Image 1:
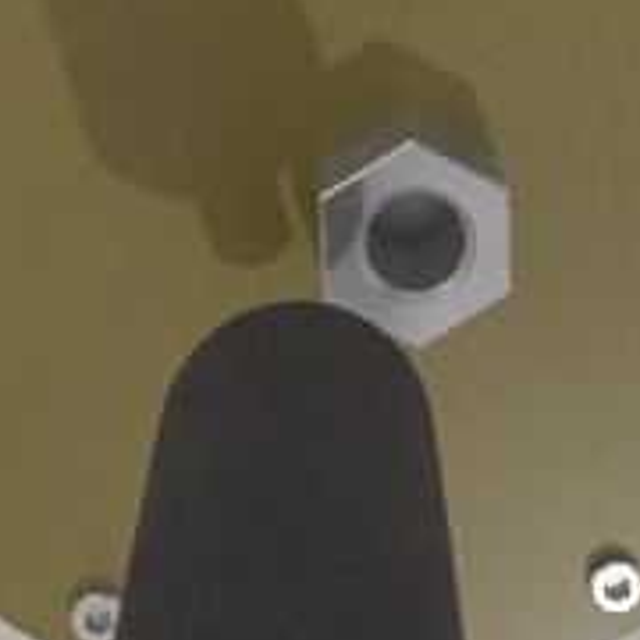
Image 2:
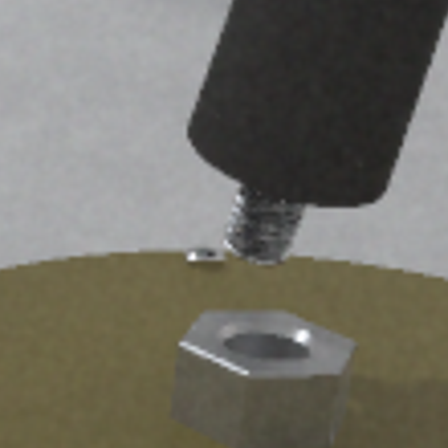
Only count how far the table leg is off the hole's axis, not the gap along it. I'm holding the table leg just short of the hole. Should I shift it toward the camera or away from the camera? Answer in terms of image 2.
I should shift it toward the camera.
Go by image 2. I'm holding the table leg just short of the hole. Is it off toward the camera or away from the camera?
It's off away from the camera.
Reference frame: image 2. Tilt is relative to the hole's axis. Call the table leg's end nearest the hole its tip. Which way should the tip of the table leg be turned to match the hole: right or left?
Right
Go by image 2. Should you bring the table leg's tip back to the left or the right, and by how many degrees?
The right, 10.7°
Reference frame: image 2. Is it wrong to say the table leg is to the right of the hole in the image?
Yes
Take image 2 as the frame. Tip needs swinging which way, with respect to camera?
Toward the camera.
